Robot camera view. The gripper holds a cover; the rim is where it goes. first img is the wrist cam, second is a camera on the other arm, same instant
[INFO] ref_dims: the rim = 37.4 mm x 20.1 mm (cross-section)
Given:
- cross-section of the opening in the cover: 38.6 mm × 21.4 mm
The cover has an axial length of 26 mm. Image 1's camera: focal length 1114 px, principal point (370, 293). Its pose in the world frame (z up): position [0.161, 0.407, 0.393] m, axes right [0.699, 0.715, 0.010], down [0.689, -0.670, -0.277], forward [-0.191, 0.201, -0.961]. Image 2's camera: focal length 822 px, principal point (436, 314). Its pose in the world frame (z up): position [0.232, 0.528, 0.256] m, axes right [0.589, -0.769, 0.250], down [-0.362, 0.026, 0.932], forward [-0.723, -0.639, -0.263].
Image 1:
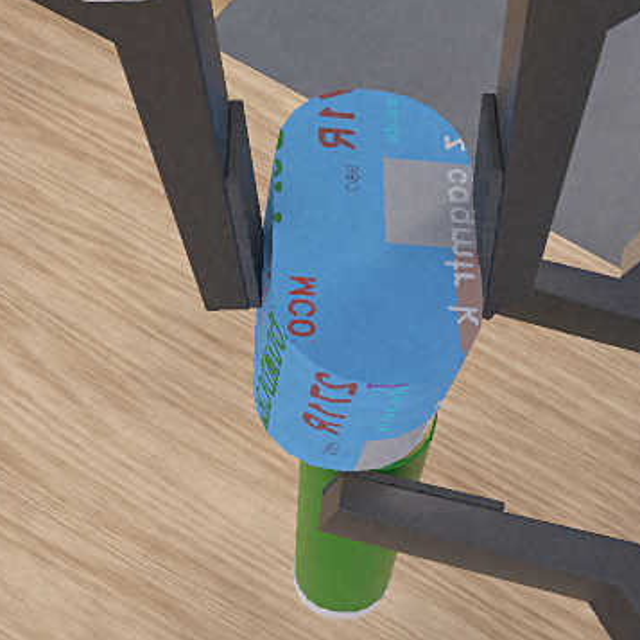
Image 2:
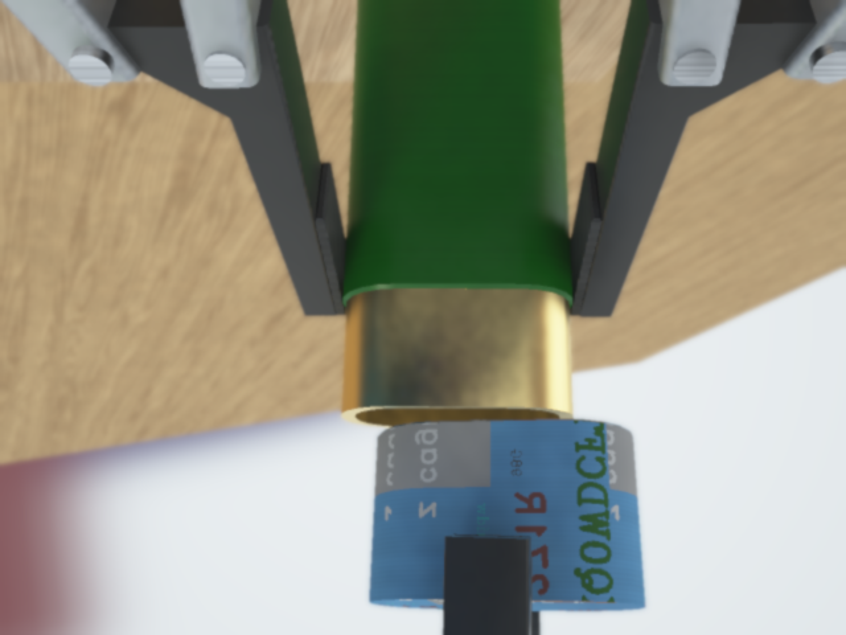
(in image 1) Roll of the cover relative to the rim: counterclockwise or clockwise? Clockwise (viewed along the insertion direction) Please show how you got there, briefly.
Across its leading end, its midline runs from (254, 323) to (431, 334)
Matched to the rim, that would run from (256, 313) to (430, 345)
So it's rolled about 8° counterclockwise
Final answer: counterclockwise
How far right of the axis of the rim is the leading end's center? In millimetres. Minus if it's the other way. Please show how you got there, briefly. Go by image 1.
Leading end at (344, 329), rim at (386, 296)
Gap along the axis ≈ 2.5 mm
Pushed straight on, it lands at (343, 337)
Its miss has a component of 37.3 px left
Scale that way ≈ 6.94 px/mm
Offset = 37.3 / 6.94 = 5.4 mm
Final answer: -5.4
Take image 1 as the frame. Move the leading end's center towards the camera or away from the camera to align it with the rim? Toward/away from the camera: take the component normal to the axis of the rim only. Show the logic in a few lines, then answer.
Image 1: leading end at (344, 329), rim at (386, 296)
Image 2: leading end at (503, 439), rim at (457, 418)
Let g be the gap along the axis, d the offset away from image 1's camera, and s the offset to the right in image 1
s ≈ -5.4 mm
In image 1 it looks -5.5 mm out along the axis: 0.52 g + 0.86 d + 0.03 s = -5.5
In image 2 it looks 3.4 mm out along the axis: 0.98 g - 0.17 s = 3.4
Solving: g = 2.5 mm, d = -7.7 mm
Final answer: away
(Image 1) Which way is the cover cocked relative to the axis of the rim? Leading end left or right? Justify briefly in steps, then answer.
Leading end at (344, 329)
20 mm back along its center line: (368, 252)
If it were straight, that would be at (352, 251)
The difference has a component of 15.7 px right
At about 8.0 px/mm, that's 15.7 / 8.0 = 2.0 mm
Its back end leans asin(2.0 / 20) = 6° that way, so its leading end points left
Final answer: left
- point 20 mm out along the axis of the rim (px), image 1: (399, 218)
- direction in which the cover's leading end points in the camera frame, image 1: [-0.17, 0.50, 0.85]
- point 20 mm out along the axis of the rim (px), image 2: (456, 546)
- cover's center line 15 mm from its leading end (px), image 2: (504, 531)
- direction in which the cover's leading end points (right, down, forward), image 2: [0.02, -0.92, 0.39]
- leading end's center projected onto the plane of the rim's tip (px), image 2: (503, 424)
